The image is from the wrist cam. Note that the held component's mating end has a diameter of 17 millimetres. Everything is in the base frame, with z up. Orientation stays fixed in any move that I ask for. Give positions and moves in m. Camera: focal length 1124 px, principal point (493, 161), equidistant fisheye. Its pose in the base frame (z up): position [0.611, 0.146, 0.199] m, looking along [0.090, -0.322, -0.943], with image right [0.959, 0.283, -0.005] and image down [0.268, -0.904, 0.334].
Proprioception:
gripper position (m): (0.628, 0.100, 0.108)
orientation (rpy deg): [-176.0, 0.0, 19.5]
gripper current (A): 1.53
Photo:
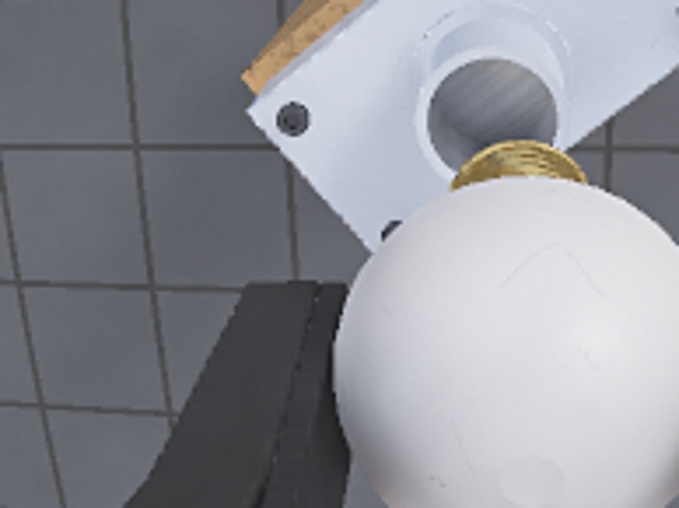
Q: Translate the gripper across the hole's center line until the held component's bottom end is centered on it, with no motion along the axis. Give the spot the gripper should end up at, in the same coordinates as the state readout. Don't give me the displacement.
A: (0.624, 0.101, 0.108)
